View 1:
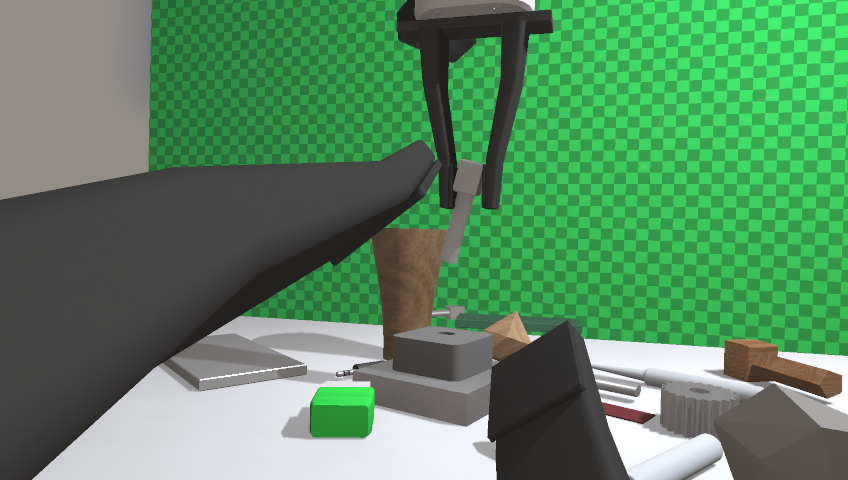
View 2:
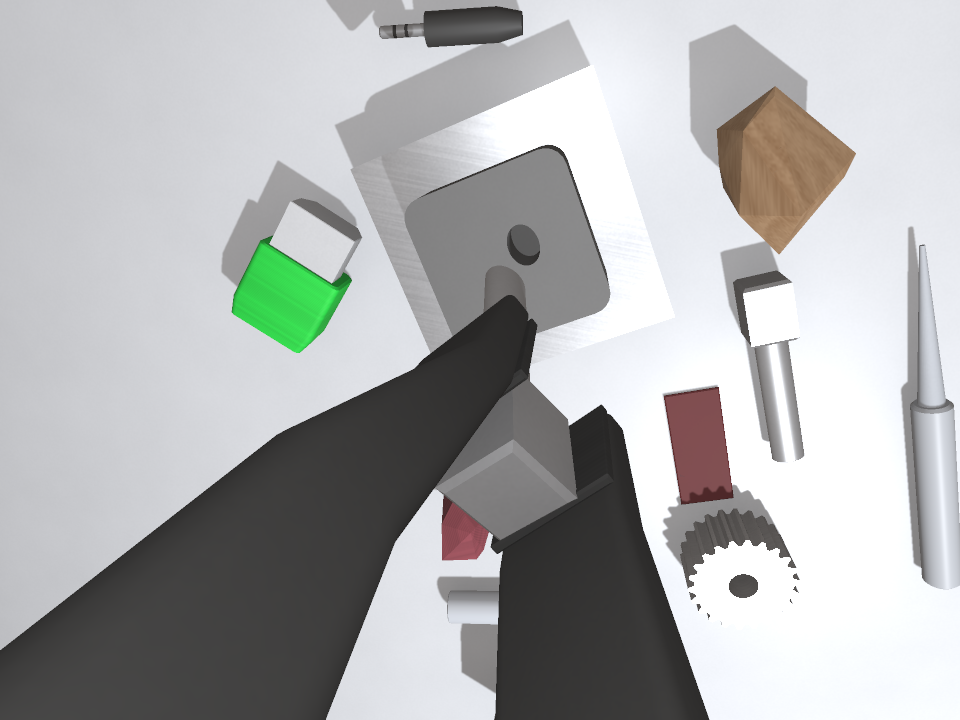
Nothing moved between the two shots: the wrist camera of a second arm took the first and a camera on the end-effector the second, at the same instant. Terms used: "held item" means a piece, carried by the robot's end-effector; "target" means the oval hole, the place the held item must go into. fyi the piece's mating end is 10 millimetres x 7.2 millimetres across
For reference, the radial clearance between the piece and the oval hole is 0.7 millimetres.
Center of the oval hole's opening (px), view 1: (446, 333)
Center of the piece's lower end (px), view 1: (447, 261)
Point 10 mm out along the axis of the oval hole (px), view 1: (446, 316)
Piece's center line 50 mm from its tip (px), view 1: (469, 180)
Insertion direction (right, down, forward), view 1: [-0.02, 1.00, 0.01]
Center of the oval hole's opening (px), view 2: (523, 245)
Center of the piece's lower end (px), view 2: (505, 284)
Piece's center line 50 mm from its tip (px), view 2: (506, 442)
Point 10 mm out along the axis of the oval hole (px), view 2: (520, 252)
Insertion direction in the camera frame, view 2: [0.13, -0.34, 0.93]
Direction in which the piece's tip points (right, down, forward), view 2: [0.03, -0.57, 0.82]
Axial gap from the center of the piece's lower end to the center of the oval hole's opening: 43 mm
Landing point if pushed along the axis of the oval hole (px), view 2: (520, 246)
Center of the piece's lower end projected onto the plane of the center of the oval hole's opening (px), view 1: (445, 333)
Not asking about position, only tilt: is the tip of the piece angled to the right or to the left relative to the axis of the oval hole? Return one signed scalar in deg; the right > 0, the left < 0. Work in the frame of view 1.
-13
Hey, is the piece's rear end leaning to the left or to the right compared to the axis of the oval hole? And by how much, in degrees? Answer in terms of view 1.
Right, 13 deg
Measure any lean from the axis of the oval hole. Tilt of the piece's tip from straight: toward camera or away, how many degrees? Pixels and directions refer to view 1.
Away, 9°
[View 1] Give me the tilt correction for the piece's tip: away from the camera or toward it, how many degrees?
Toward the camera, 9°
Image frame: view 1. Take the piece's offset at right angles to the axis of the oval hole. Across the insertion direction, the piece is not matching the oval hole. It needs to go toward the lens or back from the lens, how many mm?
Back from the lens, 1 mm.
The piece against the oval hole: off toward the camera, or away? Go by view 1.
toward the camera
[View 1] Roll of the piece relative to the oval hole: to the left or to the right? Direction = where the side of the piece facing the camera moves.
Right
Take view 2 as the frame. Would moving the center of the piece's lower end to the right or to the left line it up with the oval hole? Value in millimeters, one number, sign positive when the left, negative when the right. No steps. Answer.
-1
